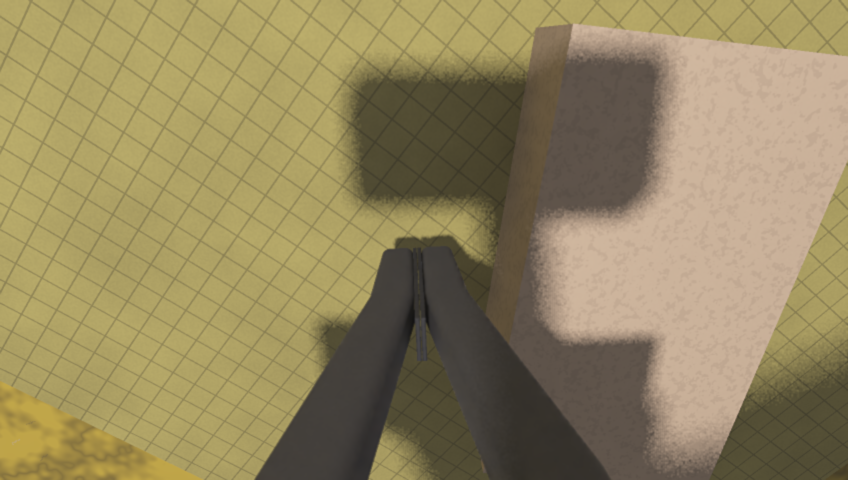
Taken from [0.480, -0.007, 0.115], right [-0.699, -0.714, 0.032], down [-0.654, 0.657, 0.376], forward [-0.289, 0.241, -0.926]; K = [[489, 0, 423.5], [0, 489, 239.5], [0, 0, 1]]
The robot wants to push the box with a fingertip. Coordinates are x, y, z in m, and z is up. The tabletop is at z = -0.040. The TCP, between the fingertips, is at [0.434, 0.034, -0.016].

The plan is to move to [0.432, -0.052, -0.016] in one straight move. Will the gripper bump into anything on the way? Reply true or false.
true

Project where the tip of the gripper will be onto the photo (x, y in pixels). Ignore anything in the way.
[665, 54]
